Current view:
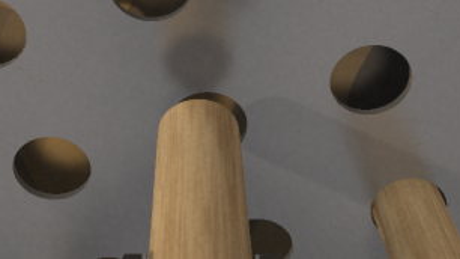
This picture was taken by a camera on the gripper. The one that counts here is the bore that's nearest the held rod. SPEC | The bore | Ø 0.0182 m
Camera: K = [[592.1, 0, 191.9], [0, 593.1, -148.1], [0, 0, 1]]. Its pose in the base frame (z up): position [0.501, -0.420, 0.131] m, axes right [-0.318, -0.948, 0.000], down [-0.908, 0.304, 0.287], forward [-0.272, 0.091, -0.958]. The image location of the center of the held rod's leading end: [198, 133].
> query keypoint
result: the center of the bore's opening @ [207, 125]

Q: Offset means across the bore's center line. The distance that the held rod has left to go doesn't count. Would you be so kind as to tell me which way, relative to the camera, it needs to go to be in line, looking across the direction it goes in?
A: Away from the camera
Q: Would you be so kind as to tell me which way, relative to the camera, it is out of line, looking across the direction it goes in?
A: Toward the camera
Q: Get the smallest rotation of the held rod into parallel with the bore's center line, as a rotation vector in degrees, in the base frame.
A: [0, 0, 0]
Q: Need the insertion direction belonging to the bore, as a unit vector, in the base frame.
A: [0.00, 0.00, -1.00]
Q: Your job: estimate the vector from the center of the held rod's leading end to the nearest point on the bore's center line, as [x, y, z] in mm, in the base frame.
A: [-8.6, 0.6, 0.0]
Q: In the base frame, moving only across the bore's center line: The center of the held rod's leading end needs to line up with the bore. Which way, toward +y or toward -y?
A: +y
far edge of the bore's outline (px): [208, 158]
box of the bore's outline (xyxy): [167, 92, 247, 158]
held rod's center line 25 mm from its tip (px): [200, 246]
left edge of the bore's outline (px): [167, 126]
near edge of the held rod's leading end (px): [197, 99]
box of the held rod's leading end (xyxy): [158, 99, 239, 166]
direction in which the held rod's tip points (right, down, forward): [0.00, -0.29, 0.96]
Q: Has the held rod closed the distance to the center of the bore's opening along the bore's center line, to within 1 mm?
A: no
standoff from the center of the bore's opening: 11.5 mm
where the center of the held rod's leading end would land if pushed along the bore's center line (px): [198, 94]
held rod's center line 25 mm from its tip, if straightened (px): [200, 246]
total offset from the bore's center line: 8.6 mm
